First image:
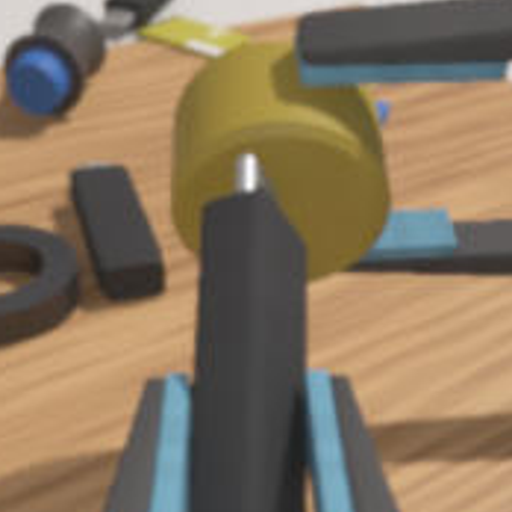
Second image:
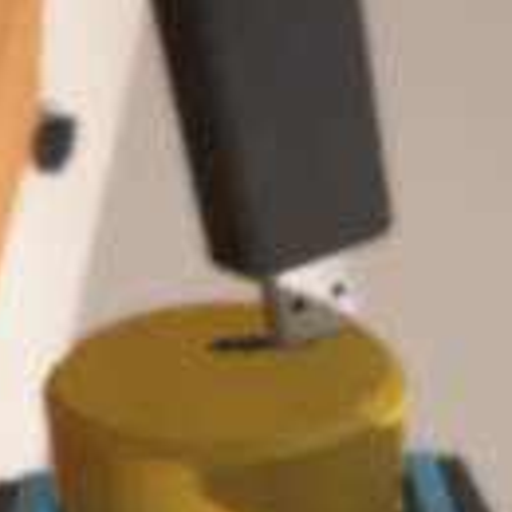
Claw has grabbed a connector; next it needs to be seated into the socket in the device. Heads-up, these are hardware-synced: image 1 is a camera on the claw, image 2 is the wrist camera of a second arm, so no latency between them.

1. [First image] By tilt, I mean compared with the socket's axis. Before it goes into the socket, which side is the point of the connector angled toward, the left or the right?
It's angled toward the right.

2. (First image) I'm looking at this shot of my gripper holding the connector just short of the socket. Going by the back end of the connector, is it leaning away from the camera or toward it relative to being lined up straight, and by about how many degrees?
Away from the camera, 9°

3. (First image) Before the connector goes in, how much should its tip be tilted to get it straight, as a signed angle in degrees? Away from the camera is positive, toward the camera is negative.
+9°

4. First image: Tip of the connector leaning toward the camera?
Yes

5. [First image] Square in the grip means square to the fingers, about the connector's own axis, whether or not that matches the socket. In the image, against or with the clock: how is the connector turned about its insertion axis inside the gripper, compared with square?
against the clock

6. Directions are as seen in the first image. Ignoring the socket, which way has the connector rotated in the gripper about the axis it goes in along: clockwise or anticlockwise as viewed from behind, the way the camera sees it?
anticlockwise

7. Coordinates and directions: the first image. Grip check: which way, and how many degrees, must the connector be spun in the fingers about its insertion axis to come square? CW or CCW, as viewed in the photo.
CW 26°

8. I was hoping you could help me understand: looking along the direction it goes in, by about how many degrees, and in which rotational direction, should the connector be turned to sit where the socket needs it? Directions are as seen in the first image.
26° clockwise

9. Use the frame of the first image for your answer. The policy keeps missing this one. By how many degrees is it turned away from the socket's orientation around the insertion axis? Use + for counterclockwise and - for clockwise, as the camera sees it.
26°

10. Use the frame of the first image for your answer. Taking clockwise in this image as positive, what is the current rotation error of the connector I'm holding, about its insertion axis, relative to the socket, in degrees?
-26°

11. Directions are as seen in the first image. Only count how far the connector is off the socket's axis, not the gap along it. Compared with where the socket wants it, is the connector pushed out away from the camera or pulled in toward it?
Pulled in
